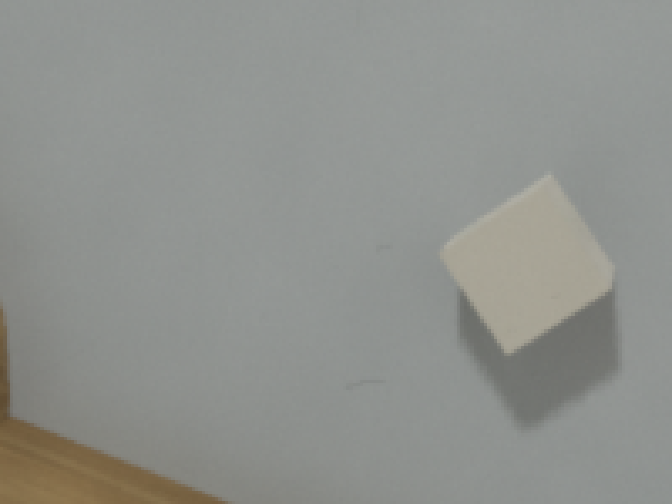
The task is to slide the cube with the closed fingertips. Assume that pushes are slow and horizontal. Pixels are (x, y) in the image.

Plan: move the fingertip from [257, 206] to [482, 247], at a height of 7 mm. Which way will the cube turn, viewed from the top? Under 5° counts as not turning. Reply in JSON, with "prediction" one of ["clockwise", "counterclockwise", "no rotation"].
{"prediction": "no rotation"}
